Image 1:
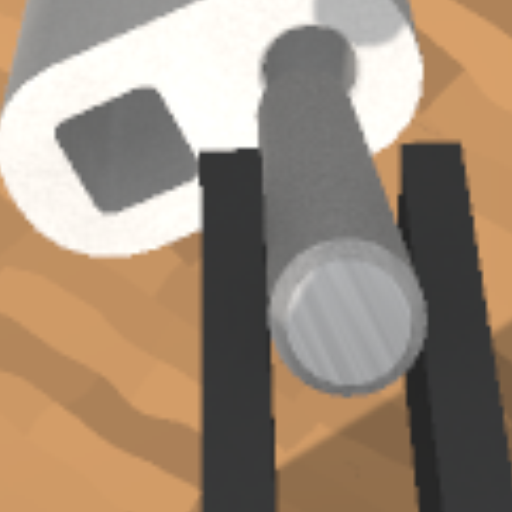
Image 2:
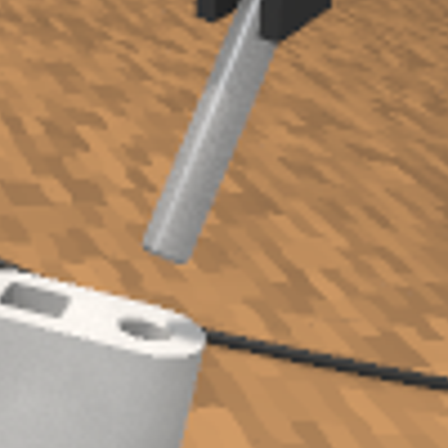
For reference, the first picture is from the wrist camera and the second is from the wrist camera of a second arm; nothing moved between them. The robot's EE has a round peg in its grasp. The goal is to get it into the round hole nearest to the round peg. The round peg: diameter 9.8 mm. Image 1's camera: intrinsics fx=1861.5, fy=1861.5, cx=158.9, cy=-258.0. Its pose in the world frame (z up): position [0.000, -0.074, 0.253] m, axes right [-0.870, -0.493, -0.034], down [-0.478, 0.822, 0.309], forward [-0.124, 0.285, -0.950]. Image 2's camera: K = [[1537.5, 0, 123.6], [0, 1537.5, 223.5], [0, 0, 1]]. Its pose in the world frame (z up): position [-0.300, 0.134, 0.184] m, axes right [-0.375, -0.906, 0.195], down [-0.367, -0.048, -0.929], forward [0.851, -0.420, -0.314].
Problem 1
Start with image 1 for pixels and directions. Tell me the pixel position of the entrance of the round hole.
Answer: [310, 71]
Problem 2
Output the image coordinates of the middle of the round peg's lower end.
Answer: [305, 115]
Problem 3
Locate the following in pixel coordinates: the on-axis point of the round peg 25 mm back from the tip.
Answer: [315, 166]
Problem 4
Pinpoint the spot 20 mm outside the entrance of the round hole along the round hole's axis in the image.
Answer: [319, 168]
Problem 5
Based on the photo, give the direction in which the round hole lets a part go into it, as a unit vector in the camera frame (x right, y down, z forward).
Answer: [0.03, -0.31, 0.95]
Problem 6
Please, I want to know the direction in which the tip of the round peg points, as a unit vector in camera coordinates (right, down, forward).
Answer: [0.04, 0.02, 1.00]
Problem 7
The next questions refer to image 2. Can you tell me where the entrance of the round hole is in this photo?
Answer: [145, 328]
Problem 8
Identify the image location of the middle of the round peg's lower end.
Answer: [162, 257]
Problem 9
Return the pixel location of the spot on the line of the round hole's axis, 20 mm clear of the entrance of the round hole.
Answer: [166, 232]
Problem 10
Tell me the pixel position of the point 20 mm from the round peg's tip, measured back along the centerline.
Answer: [202, 161]
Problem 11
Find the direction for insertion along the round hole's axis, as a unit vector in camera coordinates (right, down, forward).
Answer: [-0.20, 0.93, 0.31]
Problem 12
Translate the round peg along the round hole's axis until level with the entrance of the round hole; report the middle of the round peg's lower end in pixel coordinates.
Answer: [148, 323]
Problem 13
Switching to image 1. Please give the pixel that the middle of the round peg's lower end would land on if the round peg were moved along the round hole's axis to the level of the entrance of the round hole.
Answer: [300, 50]
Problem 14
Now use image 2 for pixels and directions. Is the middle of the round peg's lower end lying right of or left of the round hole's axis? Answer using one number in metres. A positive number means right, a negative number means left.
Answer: 0.0003
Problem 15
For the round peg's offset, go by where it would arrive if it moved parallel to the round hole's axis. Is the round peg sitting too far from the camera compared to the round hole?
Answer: Yes
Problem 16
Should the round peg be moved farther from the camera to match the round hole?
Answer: No
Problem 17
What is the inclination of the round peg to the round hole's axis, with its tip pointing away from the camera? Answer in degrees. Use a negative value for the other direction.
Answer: -17
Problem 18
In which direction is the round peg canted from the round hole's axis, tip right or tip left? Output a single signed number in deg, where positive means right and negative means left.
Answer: -10
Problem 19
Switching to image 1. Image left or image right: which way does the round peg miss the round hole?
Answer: Image left
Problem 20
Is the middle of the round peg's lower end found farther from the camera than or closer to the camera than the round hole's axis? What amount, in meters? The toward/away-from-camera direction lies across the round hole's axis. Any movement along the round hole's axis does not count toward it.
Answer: 0.0025 m closer
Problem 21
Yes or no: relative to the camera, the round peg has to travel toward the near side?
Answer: No
